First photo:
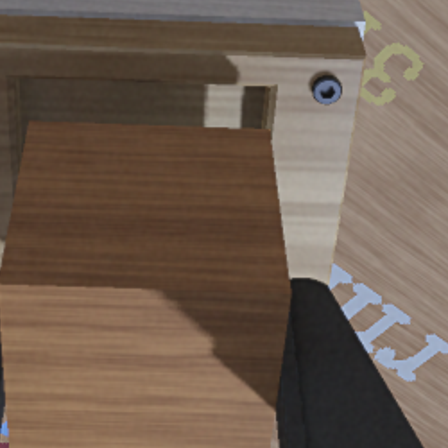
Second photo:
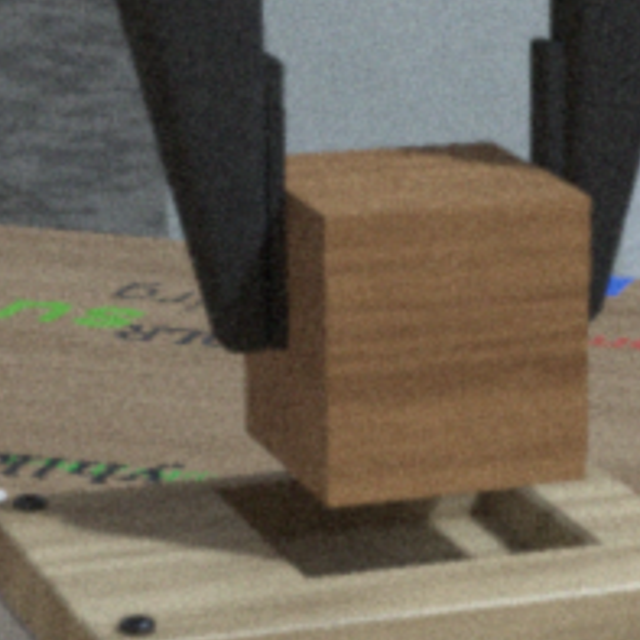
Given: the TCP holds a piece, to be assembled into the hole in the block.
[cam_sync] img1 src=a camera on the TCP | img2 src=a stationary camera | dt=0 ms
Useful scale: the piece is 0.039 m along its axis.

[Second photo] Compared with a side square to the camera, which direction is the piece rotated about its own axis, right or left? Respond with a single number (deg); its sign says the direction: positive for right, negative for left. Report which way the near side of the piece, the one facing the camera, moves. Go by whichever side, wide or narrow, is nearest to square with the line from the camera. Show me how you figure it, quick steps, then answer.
Across its leading end, its midline runs from (286, 468) to (537, 442)
Square to the camera, that would run from (279, 455) to (546, 455)
So it's rolled about 19° right
Answer: 19
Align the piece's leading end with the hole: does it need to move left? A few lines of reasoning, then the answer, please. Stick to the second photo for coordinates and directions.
Leading end at (414, 455), hole at (404, 515)
Gap along the axis ≈ 8.5 mm
Pushed straight in, it lands at (414, 514)
Its miss has a component of 9.6 px right
Scale that way ≈ 7.34 px/mm
Offset = 9.6 / 7.34 = 1.3 mm
Answer: Yes
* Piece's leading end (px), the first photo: (146, 222)
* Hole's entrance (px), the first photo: (139, 192)
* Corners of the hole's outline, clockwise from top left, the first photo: (12, 80), (271, 89), (249, 289), (23, 282)
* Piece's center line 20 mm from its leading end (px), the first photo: (144, 302)
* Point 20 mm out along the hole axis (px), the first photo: (136, 266)
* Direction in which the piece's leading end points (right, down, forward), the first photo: [0.01, -0.62, 0.78]
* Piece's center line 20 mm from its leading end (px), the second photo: (413, 313)
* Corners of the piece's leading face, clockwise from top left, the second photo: (246, 432), (491, 408), (586, 479), (328, 507)
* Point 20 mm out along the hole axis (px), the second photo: (403, 375)
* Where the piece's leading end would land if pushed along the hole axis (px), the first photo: (147, 192)
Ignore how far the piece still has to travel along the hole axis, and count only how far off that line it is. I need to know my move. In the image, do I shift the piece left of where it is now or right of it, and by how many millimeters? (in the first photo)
Left of it, 1.4 mm
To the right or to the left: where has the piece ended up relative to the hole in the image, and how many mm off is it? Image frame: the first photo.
To the right, 1.4 mm
